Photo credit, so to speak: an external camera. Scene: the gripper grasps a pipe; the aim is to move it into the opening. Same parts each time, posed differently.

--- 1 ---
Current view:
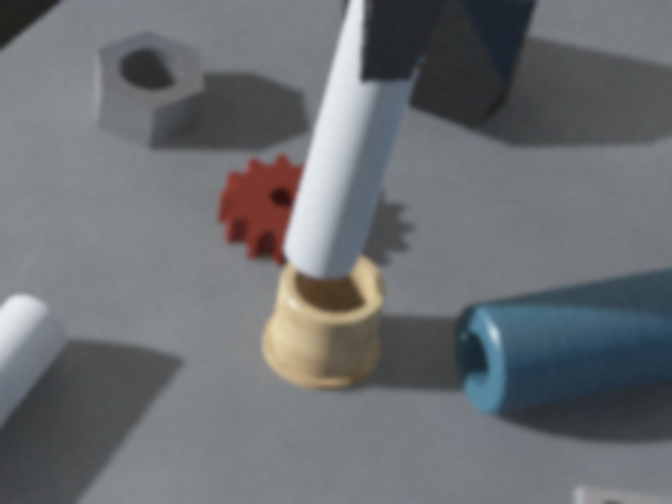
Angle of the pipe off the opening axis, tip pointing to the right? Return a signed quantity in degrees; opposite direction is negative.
-3.4
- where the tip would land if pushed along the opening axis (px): (316, 281)
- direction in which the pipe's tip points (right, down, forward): [-0.08, 0.64, 0.77]

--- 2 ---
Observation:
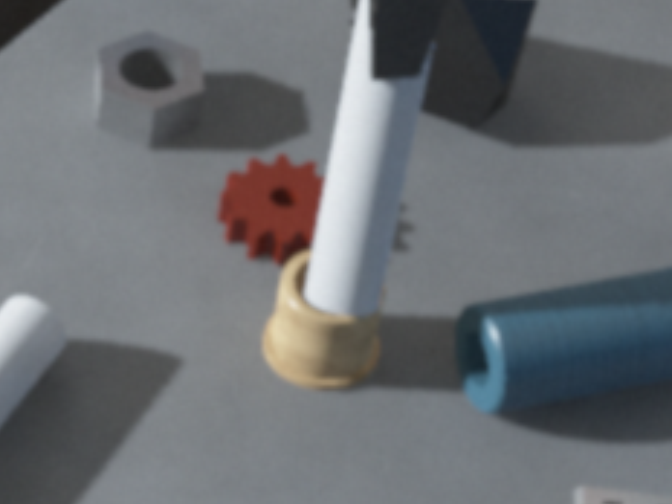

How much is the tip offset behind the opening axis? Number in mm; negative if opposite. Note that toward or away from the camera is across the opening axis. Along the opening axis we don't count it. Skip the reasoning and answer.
-9.7
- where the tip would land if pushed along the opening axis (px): (339, 310)
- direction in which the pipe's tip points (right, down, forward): [-0.10, 0.87, 0.49]

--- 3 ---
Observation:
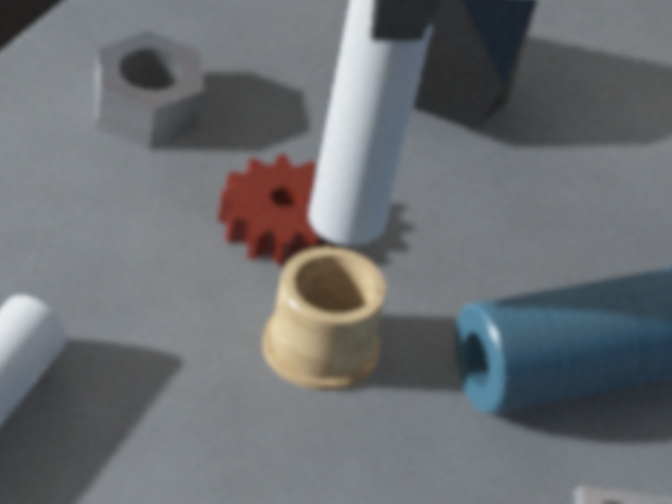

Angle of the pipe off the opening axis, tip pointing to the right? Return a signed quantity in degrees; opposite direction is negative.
0.0

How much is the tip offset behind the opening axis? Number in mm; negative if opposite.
0.0
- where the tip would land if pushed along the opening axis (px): (334, 284)
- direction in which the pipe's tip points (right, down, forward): [-0.02, 0.63, 0.77]

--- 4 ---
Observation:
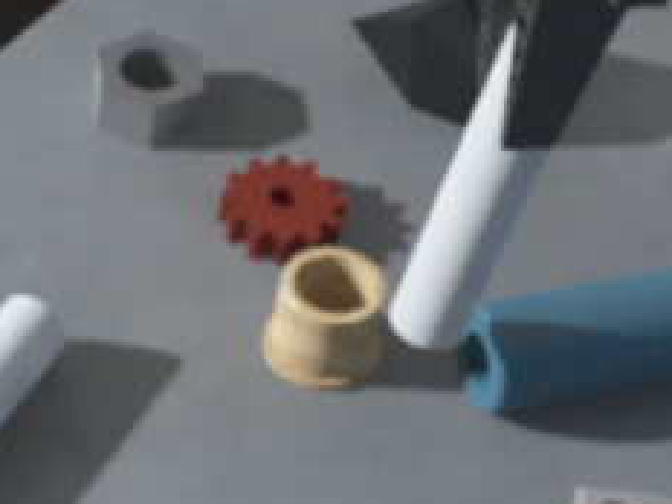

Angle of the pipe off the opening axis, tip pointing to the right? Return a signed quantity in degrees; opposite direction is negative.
-7.3

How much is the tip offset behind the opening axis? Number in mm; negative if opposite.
-20.0
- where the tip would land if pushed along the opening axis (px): (418, 355)
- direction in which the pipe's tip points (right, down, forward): [-0.16, 0.65, 0.74]

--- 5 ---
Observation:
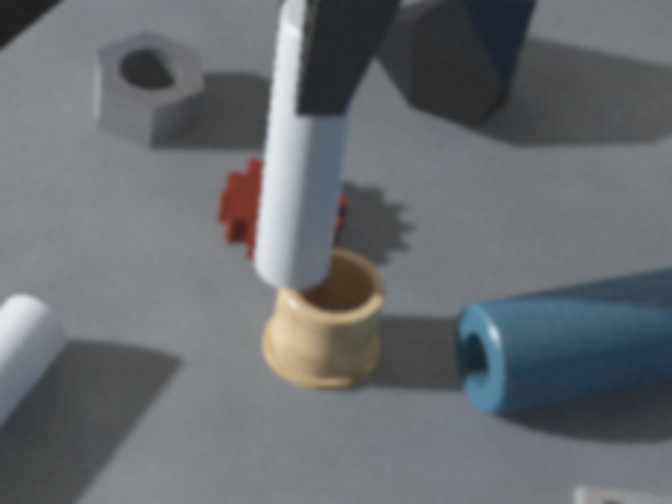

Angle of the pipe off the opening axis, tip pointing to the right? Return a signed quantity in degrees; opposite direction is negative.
2.2

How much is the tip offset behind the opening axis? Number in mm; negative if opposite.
4.6
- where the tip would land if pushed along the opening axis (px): (291, 264)
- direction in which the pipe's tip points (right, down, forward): [0.04, 0.57, 0.82]

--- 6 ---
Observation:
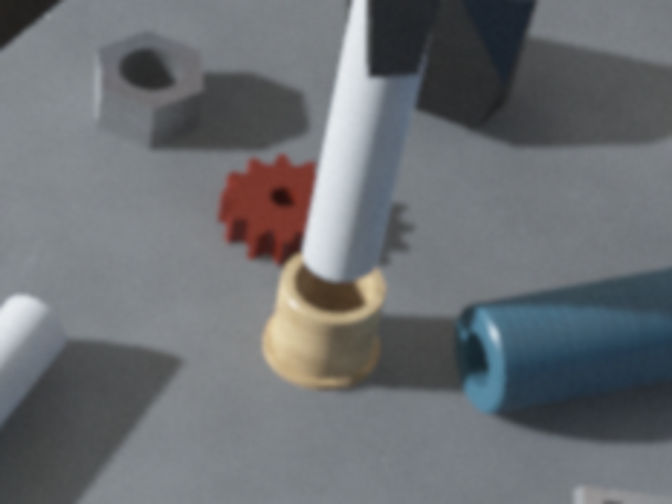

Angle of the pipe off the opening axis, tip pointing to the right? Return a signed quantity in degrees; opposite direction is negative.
-0.3

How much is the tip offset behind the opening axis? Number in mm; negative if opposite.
0.1
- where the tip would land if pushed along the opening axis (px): (334, 284)
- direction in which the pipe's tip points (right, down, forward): [-0.03, 0.67, 0.75]
